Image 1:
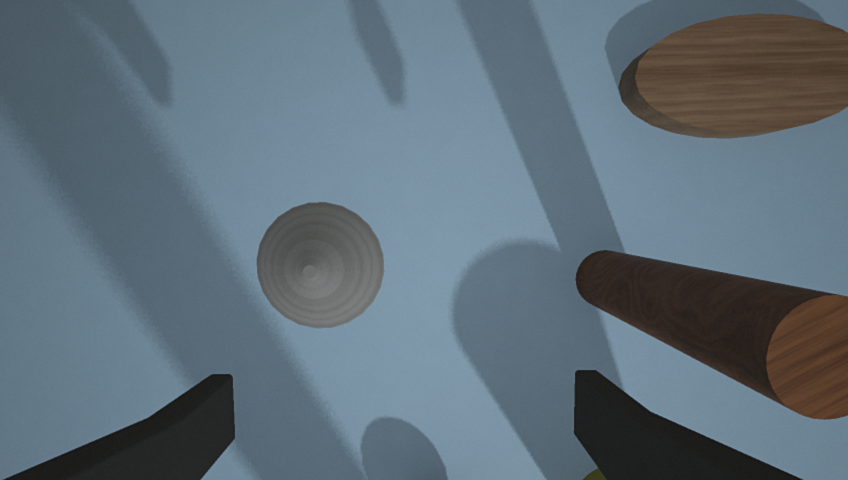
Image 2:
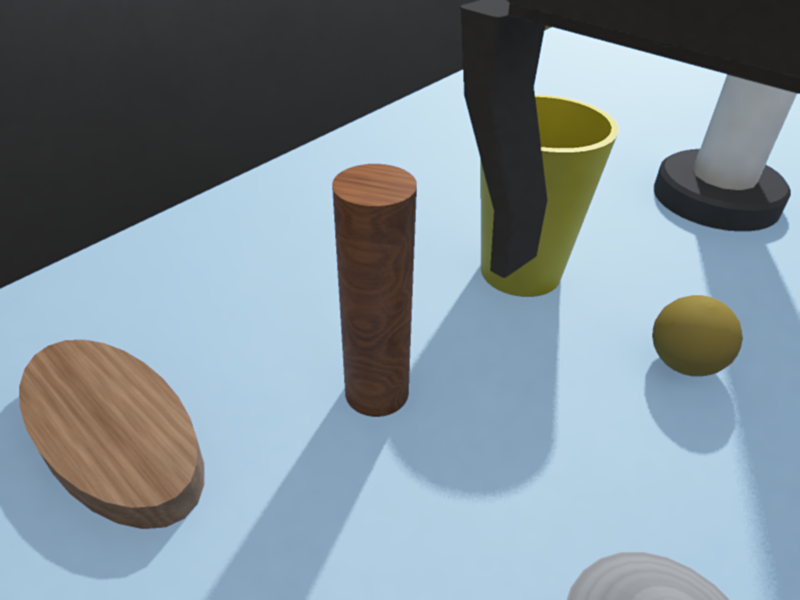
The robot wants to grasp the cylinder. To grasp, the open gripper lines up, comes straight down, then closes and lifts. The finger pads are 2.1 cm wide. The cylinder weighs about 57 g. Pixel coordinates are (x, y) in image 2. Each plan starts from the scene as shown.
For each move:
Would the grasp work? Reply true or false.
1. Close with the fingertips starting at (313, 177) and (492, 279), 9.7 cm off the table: true
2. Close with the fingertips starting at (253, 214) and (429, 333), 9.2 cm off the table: false
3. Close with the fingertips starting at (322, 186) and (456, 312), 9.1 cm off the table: true
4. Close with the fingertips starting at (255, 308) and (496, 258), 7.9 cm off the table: true
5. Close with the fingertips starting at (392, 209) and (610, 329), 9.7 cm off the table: false
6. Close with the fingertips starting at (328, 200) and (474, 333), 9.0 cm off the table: true
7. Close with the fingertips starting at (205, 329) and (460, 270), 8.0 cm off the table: false
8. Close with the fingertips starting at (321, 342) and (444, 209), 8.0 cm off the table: true
